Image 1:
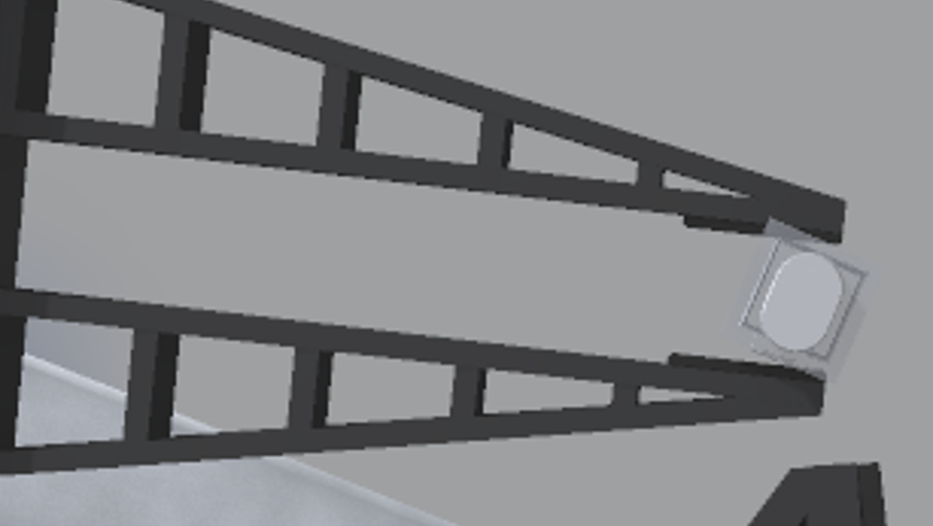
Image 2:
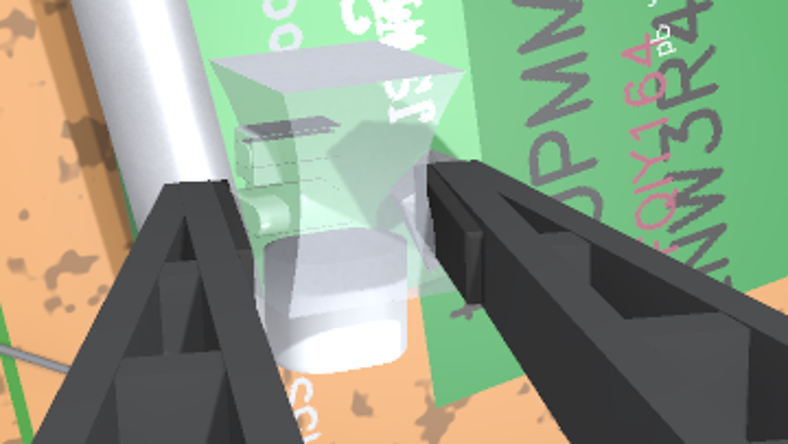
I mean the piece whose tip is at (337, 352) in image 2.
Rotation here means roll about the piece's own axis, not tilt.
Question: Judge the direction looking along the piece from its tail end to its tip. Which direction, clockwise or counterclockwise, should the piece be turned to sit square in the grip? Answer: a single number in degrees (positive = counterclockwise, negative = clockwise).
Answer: -17

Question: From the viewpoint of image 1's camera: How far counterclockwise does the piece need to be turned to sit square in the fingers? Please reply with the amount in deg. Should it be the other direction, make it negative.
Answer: +17
